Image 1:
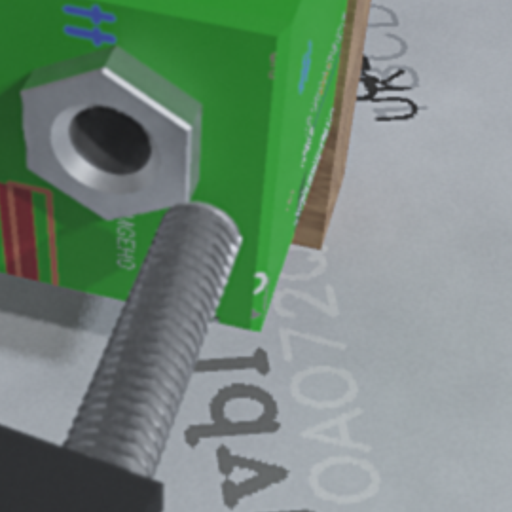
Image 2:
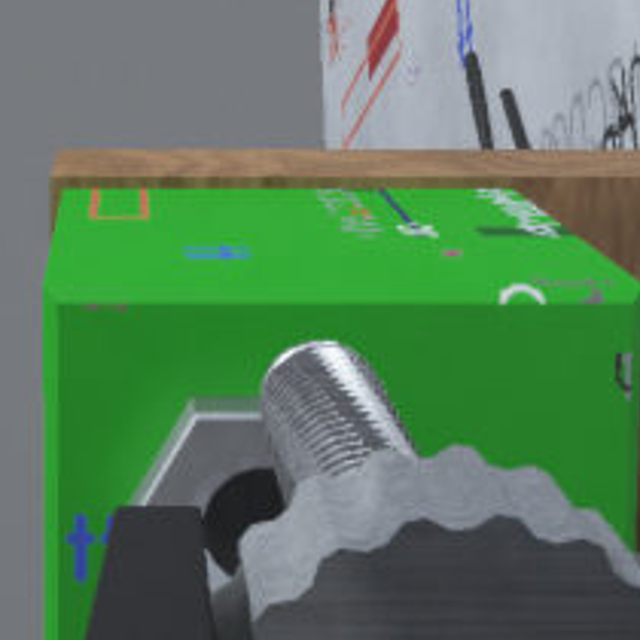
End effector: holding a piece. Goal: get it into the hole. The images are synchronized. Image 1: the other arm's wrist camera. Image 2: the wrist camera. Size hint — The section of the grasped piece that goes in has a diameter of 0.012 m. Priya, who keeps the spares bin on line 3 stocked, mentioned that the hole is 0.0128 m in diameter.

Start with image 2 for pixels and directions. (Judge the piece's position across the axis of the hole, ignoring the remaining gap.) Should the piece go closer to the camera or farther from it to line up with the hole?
Farther
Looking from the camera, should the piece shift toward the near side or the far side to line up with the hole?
Far side
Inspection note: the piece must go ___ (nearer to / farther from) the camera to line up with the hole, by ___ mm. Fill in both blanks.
Farther from, 15 mm
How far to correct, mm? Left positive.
9 mm
